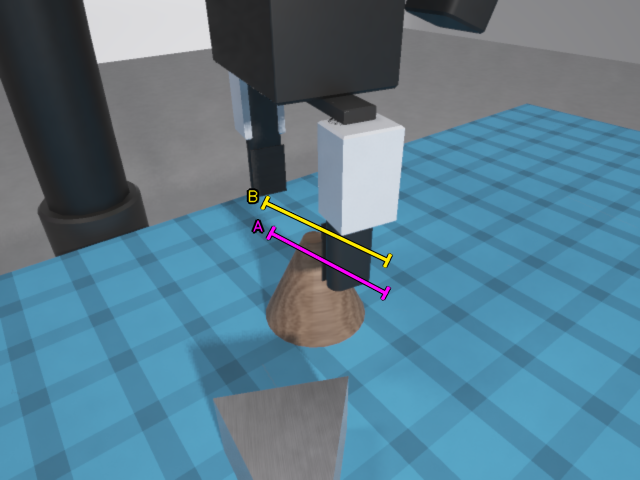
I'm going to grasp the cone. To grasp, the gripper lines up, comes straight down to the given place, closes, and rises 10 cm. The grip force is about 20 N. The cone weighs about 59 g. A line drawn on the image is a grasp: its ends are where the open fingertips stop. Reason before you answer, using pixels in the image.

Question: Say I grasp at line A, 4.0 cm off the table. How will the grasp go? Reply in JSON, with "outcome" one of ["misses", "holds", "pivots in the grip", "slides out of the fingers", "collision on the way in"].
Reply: Open fingertips: (271, 233) and (385, 293)
Way in: clear.
The fingers overlap it by 2.2 cm from their tips.
Width at the pads: 3.3 cm
Once gripped, the pads press on it about 25° from head-on.
Weight: about 59 g
Center of mass: (314, 289), 0.6 cm horizontally from the middle of where it's gripped
The pads can hold that.
Answer: {"outcome": "holds"}
